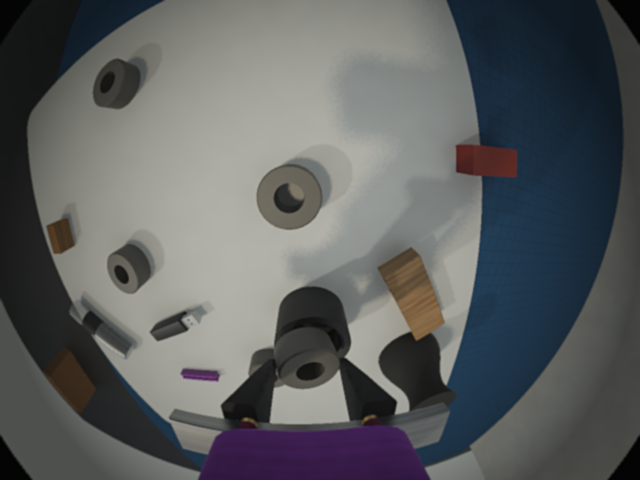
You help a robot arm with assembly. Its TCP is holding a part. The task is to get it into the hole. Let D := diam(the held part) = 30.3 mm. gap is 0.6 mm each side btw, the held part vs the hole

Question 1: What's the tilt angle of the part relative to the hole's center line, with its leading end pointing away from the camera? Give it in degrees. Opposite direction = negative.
1
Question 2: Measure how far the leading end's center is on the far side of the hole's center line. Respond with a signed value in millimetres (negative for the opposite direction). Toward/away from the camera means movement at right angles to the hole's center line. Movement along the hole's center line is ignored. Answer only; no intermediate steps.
-2.7
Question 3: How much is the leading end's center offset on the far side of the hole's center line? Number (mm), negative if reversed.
-2.7
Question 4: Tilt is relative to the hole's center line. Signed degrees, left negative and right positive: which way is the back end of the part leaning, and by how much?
+12°
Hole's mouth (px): (312, 346)
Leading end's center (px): (303, 349)
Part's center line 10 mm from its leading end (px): (307, 363)
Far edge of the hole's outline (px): (313, 364)
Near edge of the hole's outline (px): (312, 325)
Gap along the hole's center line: 4.7 mm
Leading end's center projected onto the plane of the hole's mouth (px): (303, 343)
